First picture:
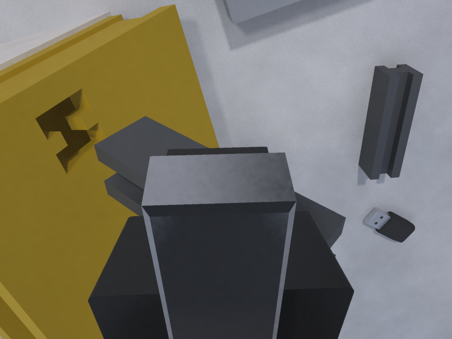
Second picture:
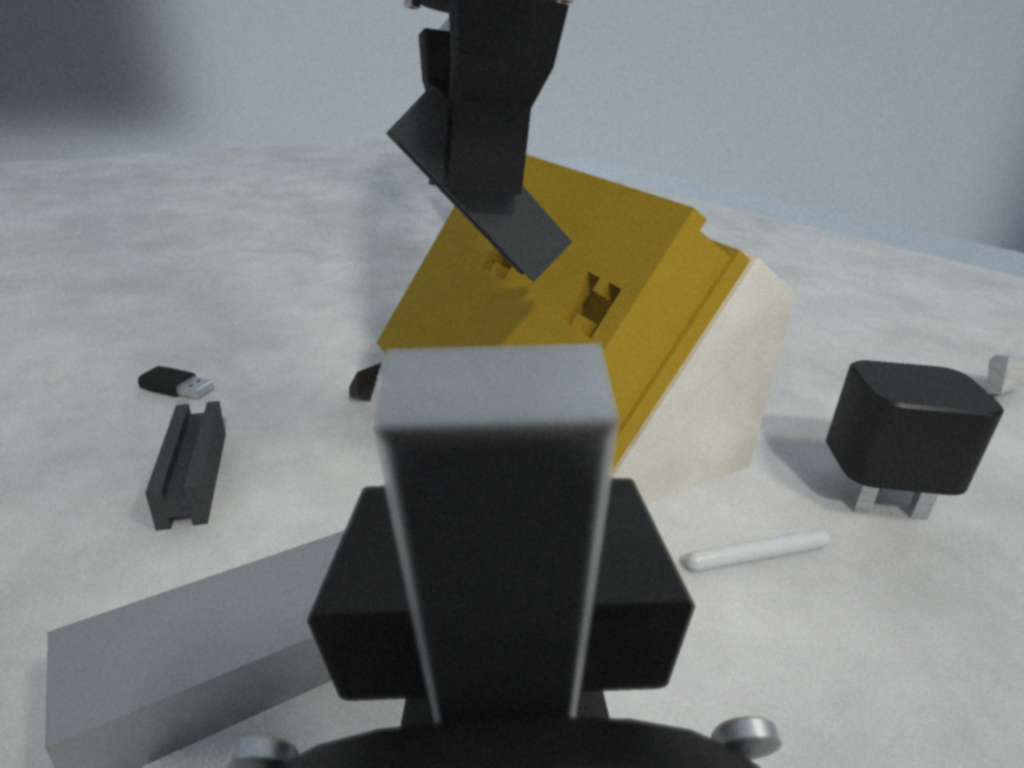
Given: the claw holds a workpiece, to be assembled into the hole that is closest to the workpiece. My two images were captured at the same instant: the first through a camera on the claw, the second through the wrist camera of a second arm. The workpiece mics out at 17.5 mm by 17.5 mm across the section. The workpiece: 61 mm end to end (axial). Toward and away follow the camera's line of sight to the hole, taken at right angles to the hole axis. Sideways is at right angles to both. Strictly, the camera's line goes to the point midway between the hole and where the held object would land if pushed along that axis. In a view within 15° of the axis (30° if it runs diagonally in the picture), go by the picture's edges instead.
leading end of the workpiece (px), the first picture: [126, 155]
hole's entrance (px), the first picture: [74, 130]
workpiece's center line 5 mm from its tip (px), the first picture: [138, 162]
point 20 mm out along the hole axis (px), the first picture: [121, 130]
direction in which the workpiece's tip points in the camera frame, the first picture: [-0.77, -0.41, 0.49]
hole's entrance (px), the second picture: [589, 304]
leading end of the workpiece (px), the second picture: [544, 258]
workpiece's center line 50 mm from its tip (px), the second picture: [437, 140]
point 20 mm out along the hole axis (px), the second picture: [551, 280]
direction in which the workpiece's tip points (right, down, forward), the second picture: [0.66, 0.63, 0.41]
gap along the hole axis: 23.4 mm
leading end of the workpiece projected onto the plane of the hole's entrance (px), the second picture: [588, 287]
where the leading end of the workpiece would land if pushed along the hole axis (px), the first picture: [70, 152]
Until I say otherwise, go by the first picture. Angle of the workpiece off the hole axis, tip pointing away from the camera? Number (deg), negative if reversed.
3
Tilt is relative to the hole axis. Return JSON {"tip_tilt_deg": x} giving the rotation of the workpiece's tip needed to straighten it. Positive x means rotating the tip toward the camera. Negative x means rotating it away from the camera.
{"tip_tilt_deg": 3}
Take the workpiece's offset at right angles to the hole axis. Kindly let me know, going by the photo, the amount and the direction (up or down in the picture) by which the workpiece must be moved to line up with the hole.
Up, 6.9 mm
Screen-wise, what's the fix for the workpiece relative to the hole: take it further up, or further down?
Take it further up on the screen.
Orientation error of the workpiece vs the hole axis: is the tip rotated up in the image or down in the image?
up
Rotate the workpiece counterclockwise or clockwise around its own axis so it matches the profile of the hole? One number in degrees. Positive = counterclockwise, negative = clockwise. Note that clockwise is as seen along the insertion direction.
1
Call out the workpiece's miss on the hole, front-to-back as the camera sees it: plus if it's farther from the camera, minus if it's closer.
-1.5 mm
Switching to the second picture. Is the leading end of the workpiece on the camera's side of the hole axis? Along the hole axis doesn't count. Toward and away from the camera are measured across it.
no
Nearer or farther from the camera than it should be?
farther
